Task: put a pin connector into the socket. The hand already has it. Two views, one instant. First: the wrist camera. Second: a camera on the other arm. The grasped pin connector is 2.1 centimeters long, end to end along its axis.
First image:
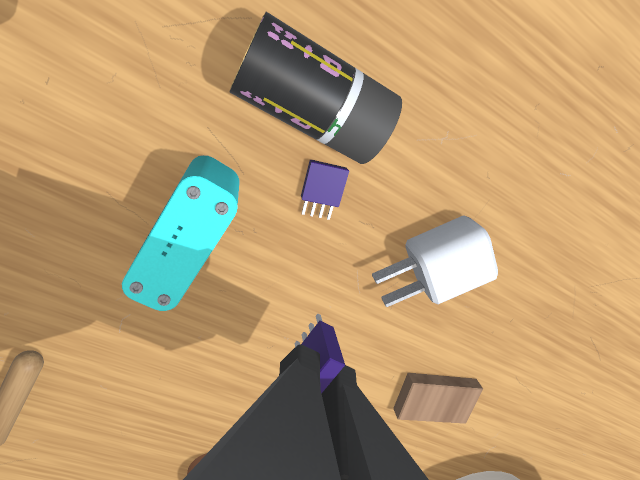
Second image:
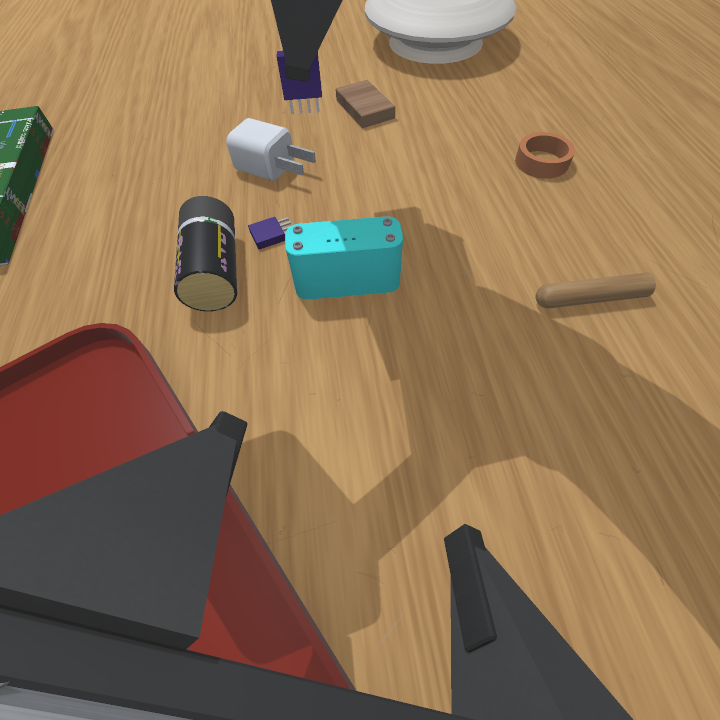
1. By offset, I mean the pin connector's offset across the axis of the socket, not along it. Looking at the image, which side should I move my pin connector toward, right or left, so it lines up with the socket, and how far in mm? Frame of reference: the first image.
Left, 41.4 mm
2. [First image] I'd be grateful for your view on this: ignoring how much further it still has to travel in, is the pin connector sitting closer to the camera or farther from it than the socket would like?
farther
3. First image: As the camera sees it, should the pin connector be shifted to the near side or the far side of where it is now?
the near side
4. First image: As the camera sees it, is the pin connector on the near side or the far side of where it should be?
the far side
